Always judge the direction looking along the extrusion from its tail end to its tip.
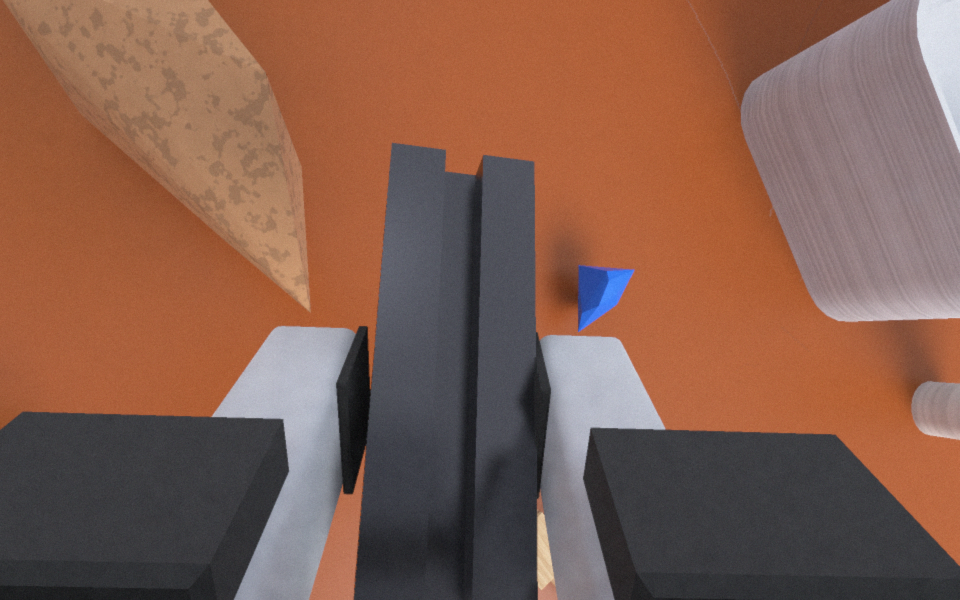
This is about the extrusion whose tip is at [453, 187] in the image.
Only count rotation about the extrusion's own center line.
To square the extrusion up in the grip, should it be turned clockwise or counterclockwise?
Counterclockwise
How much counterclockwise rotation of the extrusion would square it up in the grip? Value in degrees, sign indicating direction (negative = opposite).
+9
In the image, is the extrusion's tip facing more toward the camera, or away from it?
Away
